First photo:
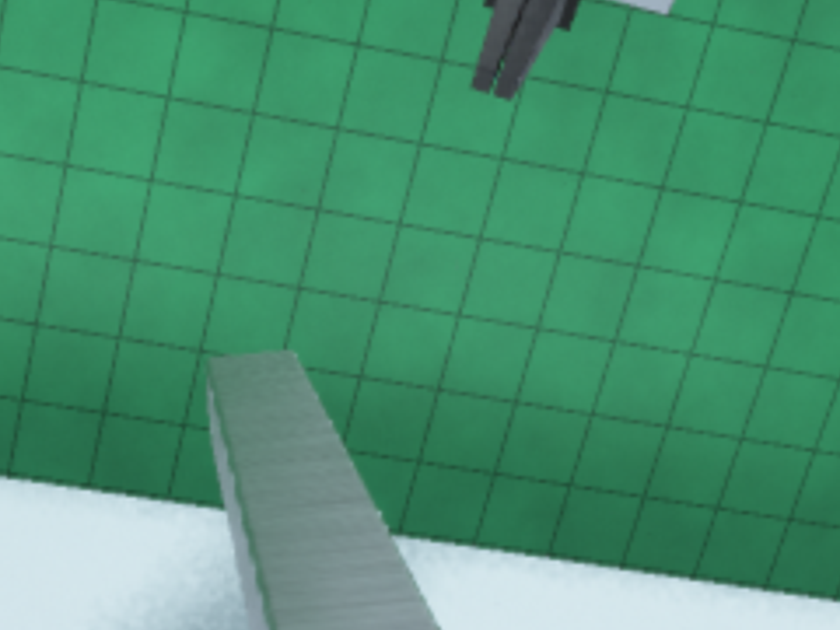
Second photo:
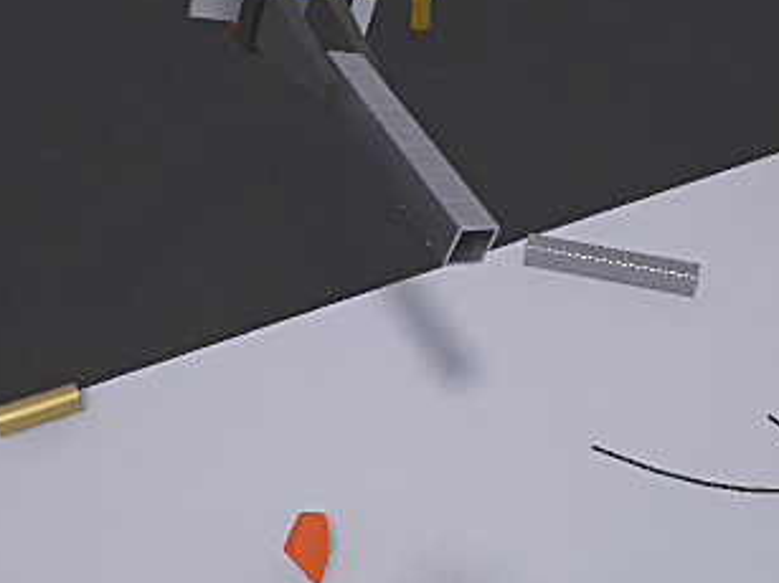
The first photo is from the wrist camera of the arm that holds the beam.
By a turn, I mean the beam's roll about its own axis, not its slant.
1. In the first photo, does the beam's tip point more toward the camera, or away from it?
Away
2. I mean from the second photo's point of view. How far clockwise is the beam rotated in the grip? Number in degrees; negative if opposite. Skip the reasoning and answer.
0
